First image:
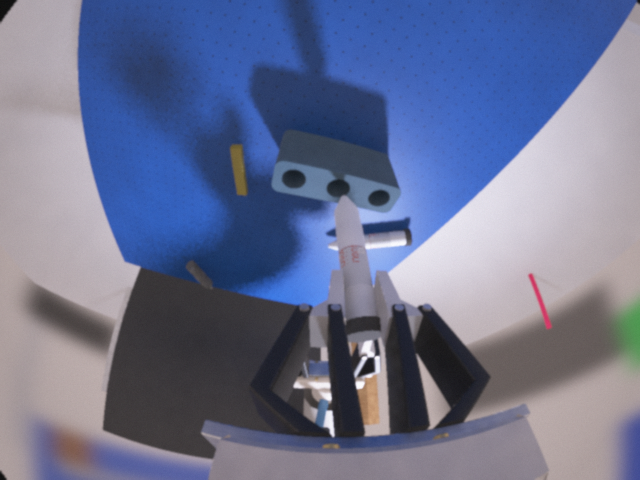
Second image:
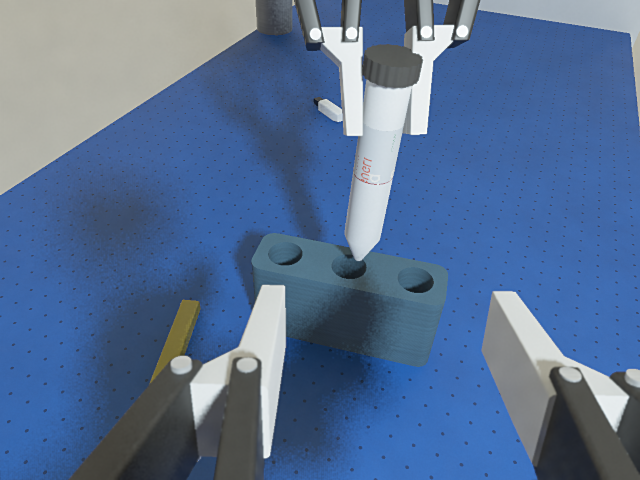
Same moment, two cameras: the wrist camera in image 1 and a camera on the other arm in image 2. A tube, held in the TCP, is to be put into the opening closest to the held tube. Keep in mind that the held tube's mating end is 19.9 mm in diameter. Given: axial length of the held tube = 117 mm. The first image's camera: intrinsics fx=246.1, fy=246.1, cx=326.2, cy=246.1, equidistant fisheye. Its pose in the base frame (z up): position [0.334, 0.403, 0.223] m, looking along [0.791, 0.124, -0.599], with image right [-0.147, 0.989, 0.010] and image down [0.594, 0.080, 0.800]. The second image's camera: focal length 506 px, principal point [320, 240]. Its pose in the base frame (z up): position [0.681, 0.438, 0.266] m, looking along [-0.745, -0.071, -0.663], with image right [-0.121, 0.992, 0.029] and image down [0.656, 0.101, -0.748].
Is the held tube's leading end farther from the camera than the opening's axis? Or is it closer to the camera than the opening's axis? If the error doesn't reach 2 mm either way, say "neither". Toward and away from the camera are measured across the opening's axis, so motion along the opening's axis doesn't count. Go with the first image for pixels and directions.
farther
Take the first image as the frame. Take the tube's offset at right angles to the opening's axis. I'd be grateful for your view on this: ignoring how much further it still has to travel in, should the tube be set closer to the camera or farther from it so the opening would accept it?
closer
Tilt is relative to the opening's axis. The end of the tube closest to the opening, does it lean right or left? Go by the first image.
It leans left.
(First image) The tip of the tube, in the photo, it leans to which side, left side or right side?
left
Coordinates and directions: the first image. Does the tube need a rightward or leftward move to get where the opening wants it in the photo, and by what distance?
Leftward, 4.2 mm
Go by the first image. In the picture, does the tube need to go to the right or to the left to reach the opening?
It needs to go to the left.
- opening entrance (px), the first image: [338, 188]
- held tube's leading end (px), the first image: [344, 197]
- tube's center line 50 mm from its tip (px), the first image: [351, 244]
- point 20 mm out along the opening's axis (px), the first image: [339, 204]
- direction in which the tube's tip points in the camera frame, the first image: [-0.06, -0.80, 0.60]
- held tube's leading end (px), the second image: [358, 257]
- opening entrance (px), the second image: [349, 266]
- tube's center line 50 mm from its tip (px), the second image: [370, 186]
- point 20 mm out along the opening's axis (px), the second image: [351, 241]
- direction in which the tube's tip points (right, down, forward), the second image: [-0.08, 0.75, 0.66]
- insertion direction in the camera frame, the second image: [-0.03, 0.75, 0.66]
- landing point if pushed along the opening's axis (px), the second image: [357, 269]
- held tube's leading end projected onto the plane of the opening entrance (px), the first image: [343, 190]
